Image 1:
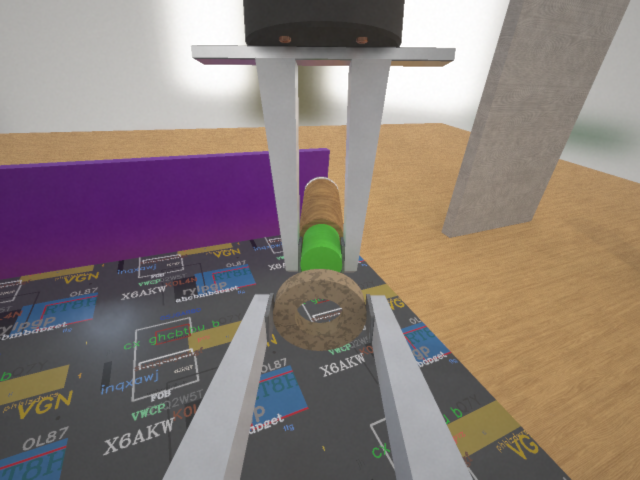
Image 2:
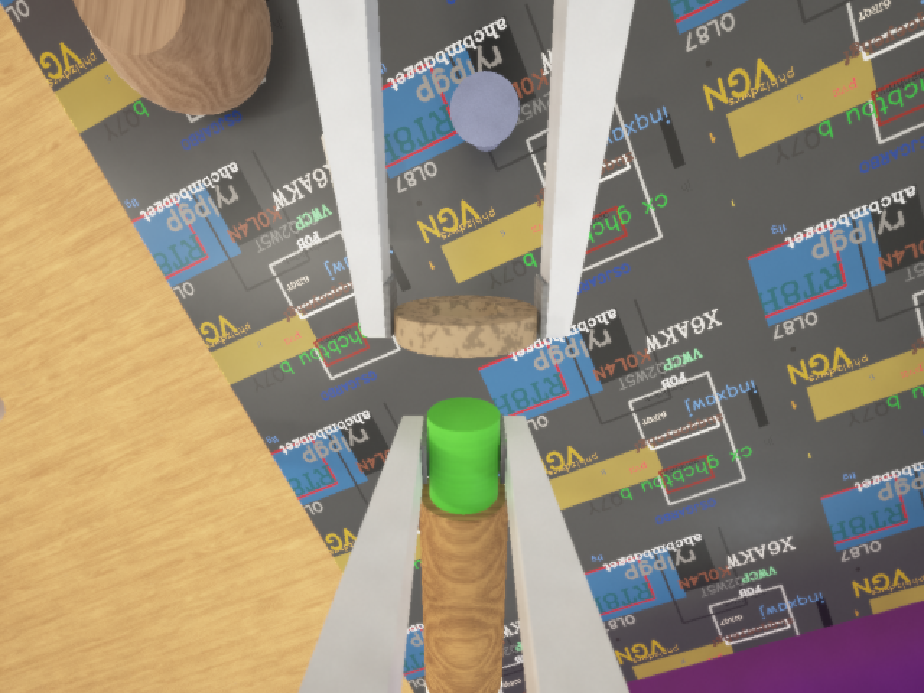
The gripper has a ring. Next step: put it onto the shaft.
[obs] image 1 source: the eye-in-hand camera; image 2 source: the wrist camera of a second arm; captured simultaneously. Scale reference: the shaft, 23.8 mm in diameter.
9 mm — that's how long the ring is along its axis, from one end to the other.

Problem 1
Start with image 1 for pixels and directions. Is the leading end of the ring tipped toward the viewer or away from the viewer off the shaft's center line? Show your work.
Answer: Leading end at [319, 305]
10 mm back along its center line: [319, 319]
If it were straight, that would be at [319, 318]
The difference has a component of 0.7 px away from the viewer
At about 1.59 px/mm, that's 0.7 / 1.59 = 0.4 mm
Its rear end leans asin(0.4 / 10) = 2° that way, so its leading end points toward the viewer
Answer: Toward

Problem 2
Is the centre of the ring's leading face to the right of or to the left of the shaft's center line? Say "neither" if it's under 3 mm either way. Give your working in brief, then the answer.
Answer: Leading end at [319, 305], shaft at [321, 265]
Gap along the axis ≈ 23.4 mm
Pushed straight on, it lands at [320, 279]
Its miss has a component of 1.3 px to the left
Scale that way ≈ 1.74 px/mm
Offset = 1.3 / 1.74 = 0.7 mm
Answer: neither

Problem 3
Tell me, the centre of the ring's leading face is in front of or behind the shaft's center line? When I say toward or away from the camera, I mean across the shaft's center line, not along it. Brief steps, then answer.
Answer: Image 1: leading end at [319, 305], shaft at [321, 265]
Image 2: leading end at [465, 336], shaft at [463, 413]
Let g be the gap along the axis, d the offset away from image 1's camera, and s the offset to the right in image 1
s ≈ -0.7 mm
In image 1 it looks 20.8 mm out along the axis: 0.53 g + 0.85 d = 20.8
In image 2 it looks 25.3 mm out along the axis: 0.89 g + 0.46 d = 25.3
Solving: g = 23.3 mm, d = 10.0 mm
Answer: Behind
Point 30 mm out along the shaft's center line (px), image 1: [321, 297]
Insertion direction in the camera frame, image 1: [0.00, -0.45, 0.89]
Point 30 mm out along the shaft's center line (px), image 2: [463, 325]
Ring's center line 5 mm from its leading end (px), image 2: [465, 321]
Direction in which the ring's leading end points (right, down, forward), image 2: [0.01, 0.96, 0.28]
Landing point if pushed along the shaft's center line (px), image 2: [465, 400]
